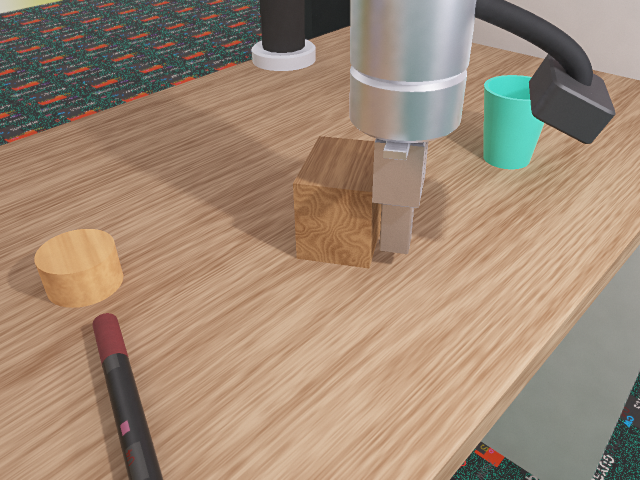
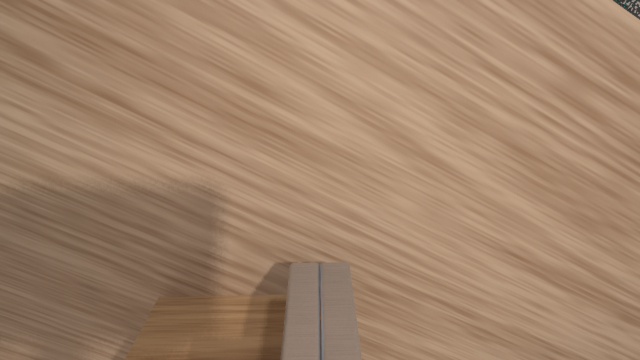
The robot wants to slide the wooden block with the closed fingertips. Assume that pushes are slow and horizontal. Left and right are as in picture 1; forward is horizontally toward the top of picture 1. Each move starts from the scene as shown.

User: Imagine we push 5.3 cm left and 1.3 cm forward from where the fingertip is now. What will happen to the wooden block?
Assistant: It slides, and turns clockwise by about 30° (seen from above).

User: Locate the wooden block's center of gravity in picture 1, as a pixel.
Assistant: (343, 199)

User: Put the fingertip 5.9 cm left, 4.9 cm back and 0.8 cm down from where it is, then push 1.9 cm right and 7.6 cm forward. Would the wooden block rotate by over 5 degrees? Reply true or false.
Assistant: false

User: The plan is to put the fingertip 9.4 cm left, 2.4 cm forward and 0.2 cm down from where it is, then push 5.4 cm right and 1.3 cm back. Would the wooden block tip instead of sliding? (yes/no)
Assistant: no

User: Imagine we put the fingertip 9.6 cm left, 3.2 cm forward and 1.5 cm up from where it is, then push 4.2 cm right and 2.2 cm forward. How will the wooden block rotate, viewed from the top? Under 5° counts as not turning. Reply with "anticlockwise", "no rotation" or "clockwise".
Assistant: clockwise

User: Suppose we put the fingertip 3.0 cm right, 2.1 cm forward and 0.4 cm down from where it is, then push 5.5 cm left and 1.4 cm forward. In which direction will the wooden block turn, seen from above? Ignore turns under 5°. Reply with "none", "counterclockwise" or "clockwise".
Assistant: none

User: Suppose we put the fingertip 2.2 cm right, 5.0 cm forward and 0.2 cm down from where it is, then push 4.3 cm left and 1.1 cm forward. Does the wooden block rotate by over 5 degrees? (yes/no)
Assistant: yes

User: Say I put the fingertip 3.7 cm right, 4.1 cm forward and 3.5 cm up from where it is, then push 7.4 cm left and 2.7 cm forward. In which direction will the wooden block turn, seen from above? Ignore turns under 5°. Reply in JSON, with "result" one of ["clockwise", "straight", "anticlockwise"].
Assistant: {"result": "anticlockwise"}

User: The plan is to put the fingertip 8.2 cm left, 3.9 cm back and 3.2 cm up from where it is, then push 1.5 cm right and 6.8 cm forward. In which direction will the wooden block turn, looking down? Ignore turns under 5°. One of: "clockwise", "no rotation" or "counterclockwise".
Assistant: clockwise

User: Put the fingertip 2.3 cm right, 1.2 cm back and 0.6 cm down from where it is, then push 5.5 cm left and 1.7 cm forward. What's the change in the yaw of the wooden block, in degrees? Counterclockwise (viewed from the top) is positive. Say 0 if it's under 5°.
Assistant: -20

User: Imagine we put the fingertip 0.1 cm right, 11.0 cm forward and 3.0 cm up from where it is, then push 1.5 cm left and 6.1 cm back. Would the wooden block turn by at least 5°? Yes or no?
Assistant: Yes
